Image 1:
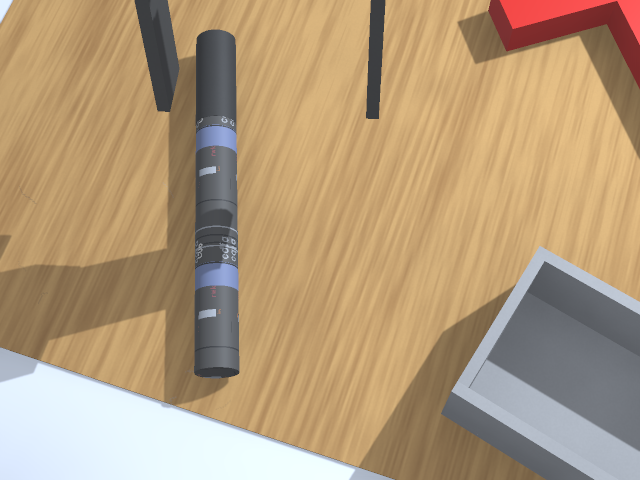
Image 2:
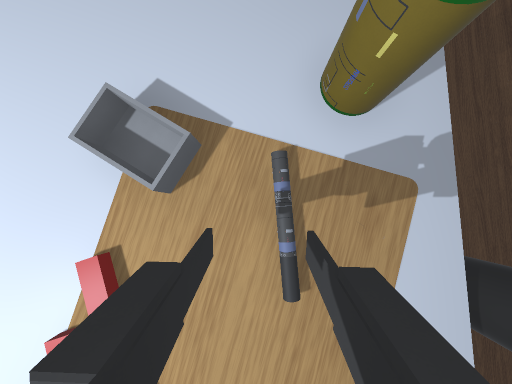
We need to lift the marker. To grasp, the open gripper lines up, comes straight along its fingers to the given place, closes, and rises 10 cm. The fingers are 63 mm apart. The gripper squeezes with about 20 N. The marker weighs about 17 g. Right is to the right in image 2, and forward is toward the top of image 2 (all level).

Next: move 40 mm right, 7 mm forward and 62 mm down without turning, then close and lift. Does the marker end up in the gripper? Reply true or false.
true
